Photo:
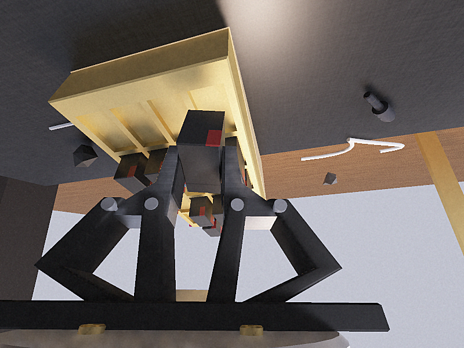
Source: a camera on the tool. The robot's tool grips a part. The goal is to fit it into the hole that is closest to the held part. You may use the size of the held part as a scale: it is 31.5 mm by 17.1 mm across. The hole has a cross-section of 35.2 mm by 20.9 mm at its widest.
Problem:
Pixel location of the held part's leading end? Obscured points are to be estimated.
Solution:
(208, 136)
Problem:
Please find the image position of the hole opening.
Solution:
(214, 113)
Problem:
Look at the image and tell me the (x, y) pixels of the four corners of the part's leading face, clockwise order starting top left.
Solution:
(189, 110), (223, 111), (224, 158), (196, 157)
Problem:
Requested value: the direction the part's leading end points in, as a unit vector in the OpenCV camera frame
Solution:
[0.06, -0.74, 0.67]
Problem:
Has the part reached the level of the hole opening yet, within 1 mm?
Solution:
No
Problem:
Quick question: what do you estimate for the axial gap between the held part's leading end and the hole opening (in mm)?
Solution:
24.0 mm
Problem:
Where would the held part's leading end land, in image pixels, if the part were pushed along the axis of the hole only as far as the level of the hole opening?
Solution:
(211, 107)
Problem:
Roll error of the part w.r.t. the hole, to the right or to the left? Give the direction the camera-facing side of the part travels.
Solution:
Right
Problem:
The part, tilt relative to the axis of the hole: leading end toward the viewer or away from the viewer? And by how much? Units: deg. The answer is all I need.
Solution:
Away, 7°
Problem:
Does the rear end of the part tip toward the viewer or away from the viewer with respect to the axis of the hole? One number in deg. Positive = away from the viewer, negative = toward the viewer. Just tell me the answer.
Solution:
-7
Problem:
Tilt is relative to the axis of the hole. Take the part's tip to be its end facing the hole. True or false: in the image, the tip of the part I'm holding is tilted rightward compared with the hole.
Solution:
True
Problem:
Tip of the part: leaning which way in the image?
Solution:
Right
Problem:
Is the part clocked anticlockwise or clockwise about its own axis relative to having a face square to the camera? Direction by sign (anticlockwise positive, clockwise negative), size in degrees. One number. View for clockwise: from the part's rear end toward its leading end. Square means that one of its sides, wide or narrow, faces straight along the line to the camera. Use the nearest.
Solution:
+13
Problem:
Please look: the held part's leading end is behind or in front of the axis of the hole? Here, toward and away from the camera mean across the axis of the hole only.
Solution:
In front
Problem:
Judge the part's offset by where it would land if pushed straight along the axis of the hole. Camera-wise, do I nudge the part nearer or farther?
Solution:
farther
